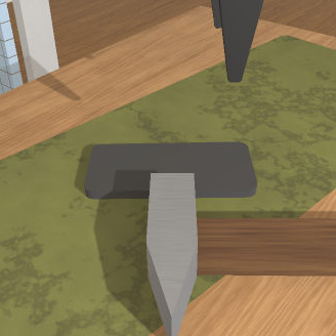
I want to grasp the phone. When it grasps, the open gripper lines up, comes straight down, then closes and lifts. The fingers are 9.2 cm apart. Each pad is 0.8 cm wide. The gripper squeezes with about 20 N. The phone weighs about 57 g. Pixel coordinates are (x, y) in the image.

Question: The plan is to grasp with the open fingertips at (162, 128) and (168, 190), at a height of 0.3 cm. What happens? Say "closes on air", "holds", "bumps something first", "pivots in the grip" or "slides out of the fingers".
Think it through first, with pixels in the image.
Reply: Way in: a finger hits the phone at (164, 186).
Answer: bumps something first
